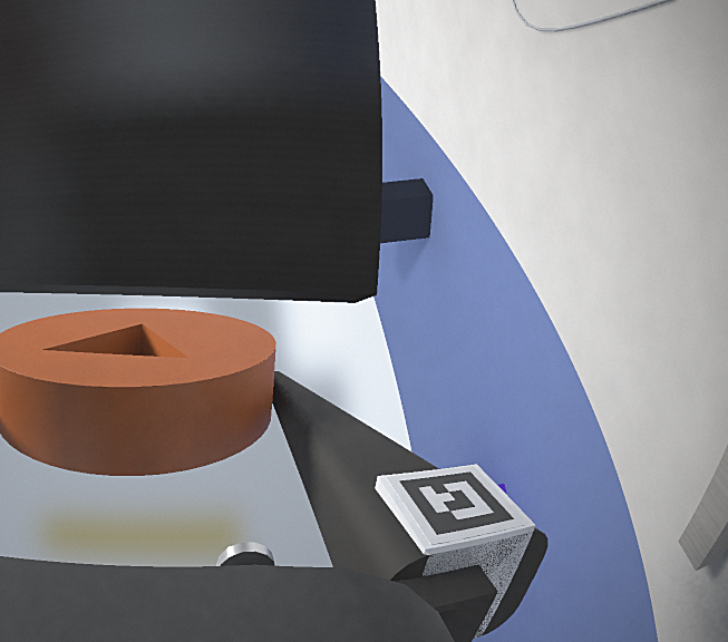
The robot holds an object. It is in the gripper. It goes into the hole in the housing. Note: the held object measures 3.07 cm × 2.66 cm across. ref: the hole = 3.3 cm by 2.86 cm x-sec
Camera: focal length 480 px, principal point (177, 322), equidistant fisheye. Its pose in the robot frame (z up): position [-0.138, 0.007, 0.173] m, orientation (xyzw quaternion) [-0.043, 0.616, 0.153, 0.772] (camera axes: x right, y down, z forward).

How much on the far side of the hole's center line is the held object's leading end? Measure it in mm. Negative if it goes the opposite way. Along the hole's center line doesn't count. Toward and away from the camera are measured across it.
-64
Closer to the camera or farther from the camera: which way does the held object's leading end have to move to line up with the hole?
farther
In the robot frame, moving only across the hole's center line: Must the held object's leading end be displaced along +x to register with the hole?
yes
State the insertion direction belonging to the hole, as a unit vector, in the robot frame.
[-0.07, 0.98, 0.18]
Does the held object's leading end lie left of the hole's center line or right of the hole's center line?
right
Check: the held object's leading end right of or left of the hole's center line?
right
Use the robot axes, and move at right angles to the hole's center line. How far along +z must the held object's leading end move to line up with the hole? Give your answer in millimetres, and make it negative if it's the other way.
25
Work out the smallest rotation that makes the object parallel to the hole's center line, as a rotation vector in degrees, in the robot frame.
[0, 0, 0]
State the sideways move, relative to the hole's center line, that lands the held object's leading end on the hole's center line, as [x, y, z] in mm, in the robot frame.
[59.6, -0.2, 25.1]
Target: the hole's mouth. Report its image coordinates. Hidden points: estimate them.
(123, 342)
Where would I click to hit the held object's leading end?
(180, 281)
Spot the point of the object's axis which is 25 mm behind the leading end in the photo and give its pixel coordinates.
(182, 13)
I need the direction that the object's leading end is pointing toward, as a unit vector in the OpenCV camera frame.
[0.00, 0.97, 0.23]
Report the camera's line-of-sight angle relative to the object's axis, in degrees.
82 degrees
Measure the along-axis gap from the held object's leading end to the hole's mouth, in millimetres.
23 mm
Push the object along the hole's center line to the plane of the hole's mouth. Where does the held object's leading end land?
(179, 502)
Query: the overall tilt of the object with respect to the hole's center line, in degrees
0 degrees
